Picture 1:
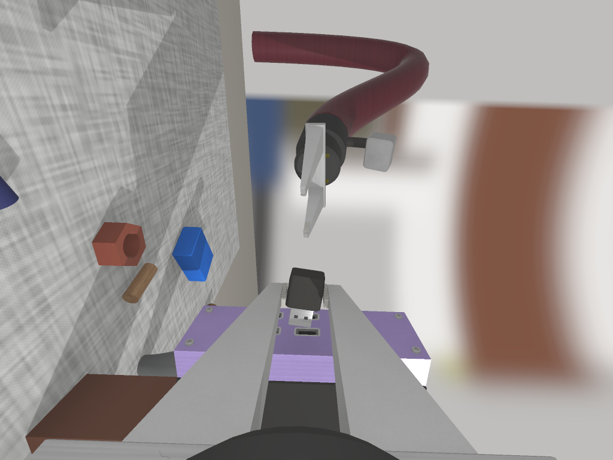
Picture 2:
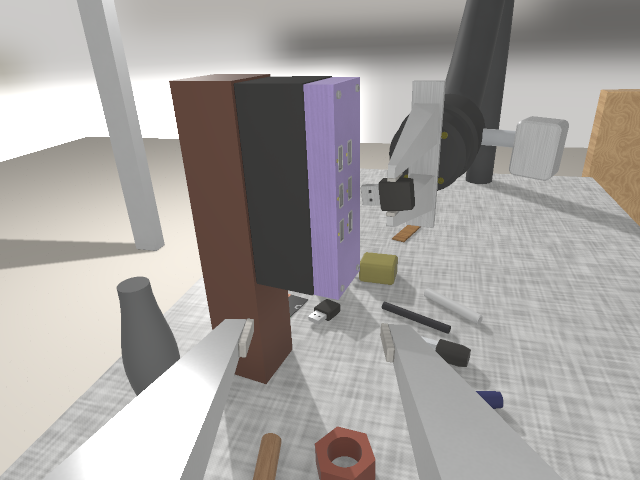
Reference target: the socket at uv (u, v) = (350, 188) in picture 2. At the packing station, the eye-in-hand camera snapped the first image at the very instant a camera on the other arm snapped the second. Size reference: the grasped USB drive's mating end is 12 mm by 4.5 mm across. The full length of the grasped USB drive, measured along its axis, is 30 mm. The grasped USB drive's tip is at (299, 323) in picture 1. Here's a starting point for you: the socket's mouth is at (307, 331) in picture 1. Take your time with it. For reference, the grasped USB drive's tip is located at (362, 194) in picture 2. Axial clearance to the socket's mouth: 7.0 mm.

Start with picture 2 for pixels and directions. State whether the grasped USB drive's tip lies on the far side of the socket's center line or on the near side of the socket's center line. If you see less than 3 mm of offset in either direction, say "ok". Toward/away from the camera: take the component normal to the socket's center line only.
far side
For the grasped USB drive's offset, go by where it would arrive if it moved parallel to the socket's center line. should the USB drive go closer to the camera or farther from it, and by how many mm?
closer to the camera, 4.1 mm
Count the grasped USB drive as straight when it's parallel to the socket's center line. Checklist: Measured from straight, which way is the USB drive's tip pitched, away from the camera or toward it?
The tip is pitched 3° away from the camera.
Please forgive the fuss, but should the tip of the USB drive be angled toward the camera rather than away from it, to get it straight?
Yes
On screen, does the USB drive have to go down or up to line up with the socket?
Up
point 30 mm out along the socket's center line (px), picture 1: (308, 283)
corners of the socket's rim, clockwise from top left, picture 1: (296, 328), (318, 329), (318, 335), (295, 334)
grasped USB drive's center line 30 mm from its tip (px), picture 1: (308, 273)
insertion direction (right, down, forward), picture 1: [-0.03, 0.95, 0.30]
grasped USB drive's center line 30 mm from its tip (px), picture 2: (412, 194)
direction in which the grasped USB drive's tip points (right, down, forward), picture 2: [-0.90, -0.03, 0.44]
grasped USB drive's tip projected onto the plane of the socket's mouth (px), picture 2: (351, 193)
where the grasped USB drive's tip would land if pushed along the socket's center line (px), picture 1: (299, 334)
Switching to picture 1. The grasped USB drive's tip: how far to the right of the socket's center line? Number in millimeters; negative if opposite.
-4.3
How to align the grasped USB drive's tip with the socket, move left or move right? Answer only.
right
